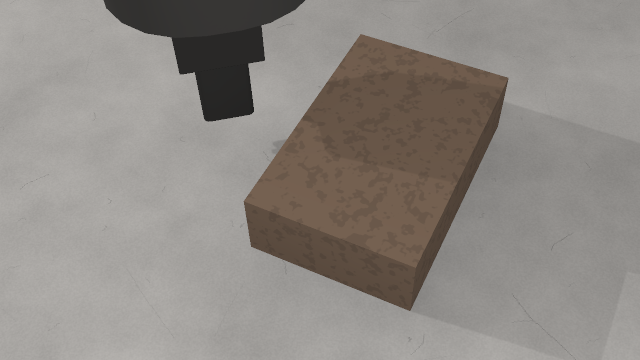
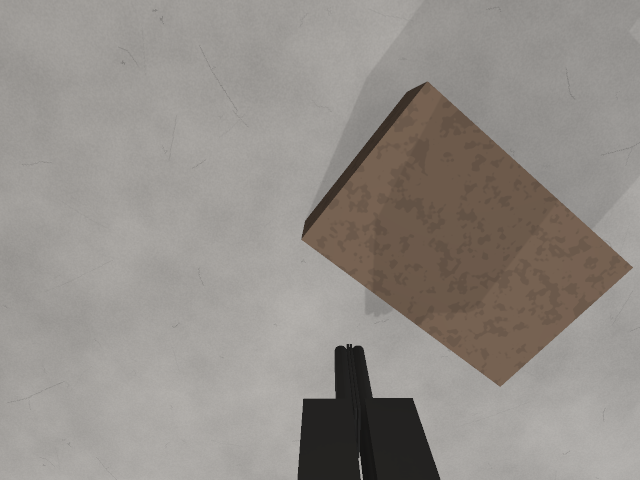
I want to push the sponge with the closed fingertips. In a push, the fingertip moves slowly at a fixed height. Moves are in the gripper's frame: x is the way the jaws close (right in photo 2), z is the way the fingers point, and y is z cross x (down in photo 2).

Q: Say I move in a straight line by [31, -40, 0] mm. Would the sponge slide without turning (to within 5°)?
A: Yes.

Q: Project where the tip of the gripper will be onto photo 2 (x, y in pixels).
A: [429, 276]

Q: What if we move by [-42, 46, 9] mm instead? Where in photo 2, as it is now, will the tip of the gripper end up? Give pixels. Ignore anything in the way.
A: [260, 434]
